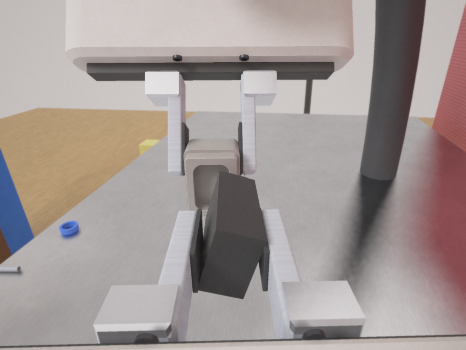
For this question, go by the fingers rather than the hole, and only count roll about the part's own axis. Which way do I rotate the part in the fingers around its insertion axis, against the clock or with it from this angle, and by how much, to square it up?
Against the clock, 17°
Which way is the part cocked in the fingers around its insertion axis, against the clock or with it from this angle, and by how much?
With the clock, 17°
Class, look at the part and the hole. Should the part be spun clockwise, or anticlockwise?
anticlockwise
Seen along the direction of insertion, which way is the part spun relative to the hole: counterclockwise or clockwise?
It's spun clockwise.
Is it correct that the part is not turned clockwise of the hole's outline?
No
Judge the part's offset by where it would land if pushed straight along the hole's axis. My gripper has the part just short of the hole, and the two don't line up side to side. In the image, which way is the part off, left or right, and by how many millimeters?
Right, 9 mm
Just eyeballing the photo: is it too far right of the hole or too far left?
It's too far right.
